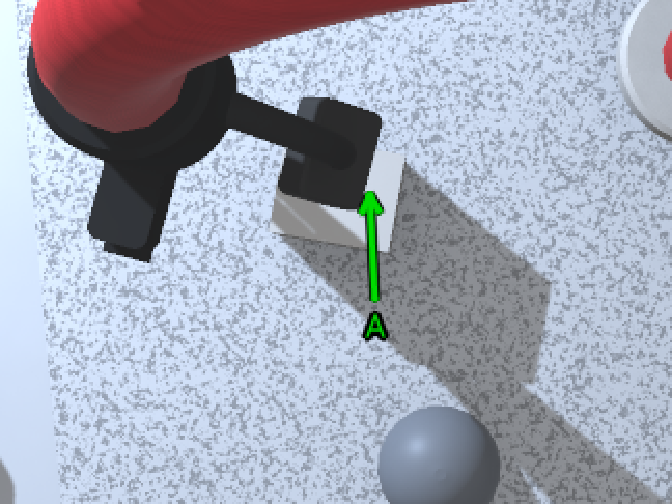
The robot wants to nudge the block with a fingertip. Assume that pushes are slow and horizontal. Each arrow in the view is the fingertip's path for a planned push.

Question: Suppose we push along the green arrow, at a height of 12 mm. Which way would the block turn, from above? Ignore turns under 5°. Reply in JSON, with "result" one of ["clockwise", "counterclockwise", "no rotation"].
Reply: {"result": "counterclockwise"}
